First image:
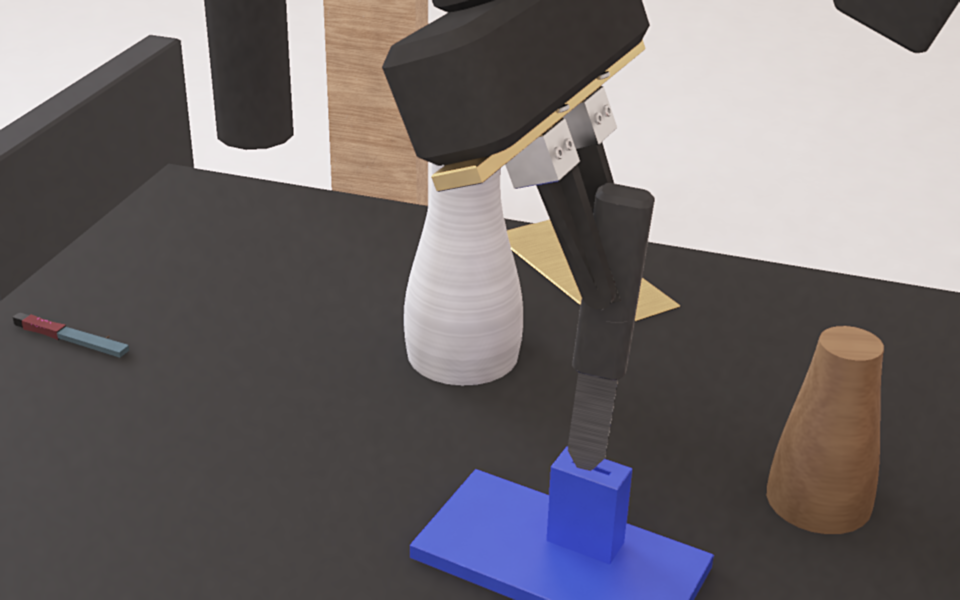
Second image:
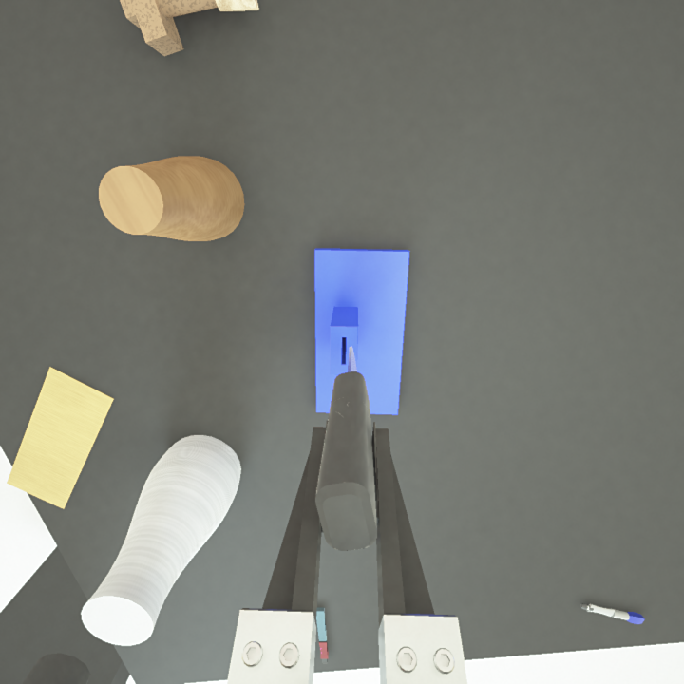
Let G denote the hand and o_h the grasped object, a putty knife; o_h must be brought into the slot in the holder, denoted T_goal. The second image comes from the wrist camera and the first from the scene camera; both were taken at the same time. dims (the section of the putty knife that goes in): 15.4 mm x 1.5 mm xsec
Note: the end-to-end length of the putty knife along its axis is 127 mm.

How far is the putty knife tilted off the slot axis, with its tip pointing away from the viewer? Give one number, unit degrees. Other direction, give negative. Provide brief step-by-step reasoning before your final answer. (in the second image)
If it were straight, the putty knife would be seen about 22° from end-on
It's seen about 19° from end-on
Its tail end leans 22 - 19 = 3° toward the viewer, so its tip points away from the viewer
So: 3
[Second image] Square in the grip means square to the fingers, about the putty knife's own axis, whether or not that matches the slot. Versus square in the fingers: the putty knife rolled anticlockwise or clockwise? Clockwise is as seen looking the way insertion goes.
Anticlockwise
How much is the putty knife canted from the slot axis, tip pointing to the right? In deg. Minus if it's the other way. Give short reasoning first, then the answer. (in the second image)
Tip at x=353, y=355
50 mm back along its center line: x=352, y=392
If it were straight, that would be at x=353, y=398
The difference has a component of 1.5 px to the left
At about 2.29 px/mm, that's 1.5 / 2.29 = 0.7 mm
Its tail end leans asin(0.7 / 50) = 1° that way, so its tip points to the right
So: 1
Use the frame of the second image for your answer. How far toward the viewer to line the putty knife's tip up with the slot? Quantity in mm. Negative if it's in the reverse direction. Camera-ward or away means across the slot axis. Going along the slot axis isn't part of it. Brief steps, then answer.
The second image: tip at x=353, y=355, slot at x=343, y=351
The first image: tip at x=583, y=469, slot at x=591, y=467
Let g be the gap along the axis, d the offset away from the second image's camera, and s the offset to the right in the second image
s ≈ 5.6 mm
In the second image it looks 1.7 mm out along the axis: 0.37 g + 0.93 d - 0.03 s = 1.7
In the first image it looks -1.1 mm out along the axis: 0.78 g + 0.23 d - 0.58 s = -1.1
Solving: g = 2.4 mm, d = 1.0 mm
So: 1.0
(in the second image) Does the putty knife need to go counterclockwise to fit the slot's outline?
No
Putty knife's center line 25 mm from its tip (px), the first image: x=591, y=420
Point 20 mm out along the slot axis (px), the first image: x=595, y=428
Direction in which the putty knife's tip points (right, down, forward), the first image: [-0.08, 0.84, 0.53]
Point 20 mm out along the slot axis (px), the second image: x=342, y=365
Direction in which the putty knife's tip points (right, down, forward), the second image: [0.04, -0.30, 0.95]
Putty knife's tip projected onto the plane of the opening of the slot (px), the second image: x=353, y=353
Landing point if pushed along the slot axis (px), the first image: x=583, y=473
